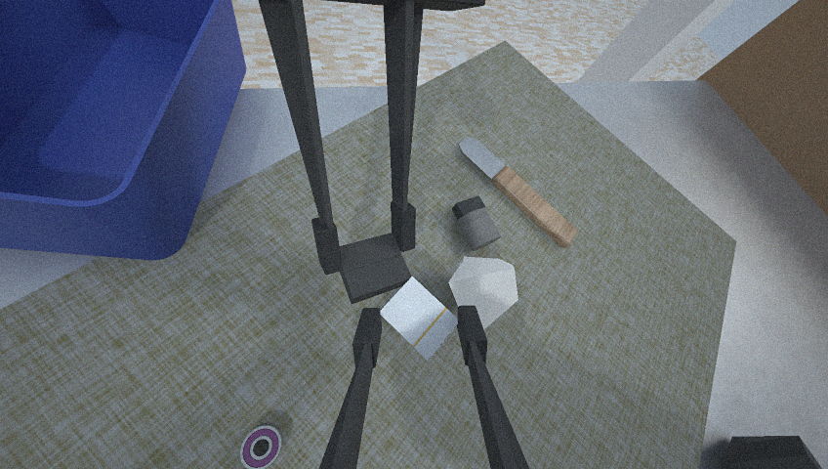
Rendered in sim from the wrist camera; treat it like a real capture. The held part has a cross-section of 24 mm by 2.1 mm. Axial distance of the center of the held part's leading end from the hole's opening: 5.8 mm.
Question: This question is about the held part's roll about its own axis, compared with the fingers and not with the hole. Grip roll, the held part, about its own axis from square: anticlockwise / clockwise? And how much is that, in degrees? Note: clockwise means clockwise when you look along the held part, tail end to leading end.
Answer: 7.6 degrees clockwise
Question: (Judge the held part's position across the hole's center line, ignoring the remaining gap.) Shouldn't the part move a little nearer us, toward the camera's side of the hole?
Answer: No
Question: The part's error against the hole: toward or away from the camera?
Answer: Toward
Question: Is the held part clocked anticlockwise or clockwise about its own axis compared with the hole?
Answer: anticlockwise
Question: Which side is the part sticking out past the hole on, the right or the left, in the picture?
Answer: right
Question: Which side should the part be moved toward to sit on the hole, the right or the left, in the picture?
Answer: left
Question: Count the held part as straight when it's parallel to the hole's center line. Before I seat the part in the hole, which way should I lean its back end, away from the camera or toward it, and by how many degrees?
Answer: Toward the camera, by 7.7 degrees.
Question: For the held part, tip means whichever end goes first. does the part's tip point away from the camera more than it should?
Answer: no
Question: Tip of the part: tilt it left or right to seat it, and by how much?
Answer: Right by 23.8°
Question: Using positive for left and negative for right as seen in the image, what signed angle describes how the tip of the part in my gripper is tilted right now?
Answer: 23.8°
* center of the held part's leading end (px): (395,294)
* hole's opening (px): (382,291)
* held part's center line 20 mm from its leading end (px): (425,322)
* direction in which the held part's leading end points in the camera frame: [-0.73, -0.66, 0.15]
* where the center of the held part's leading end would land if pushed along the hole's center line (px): (391,283)
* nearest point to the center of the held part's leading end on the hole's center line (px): (386,301)
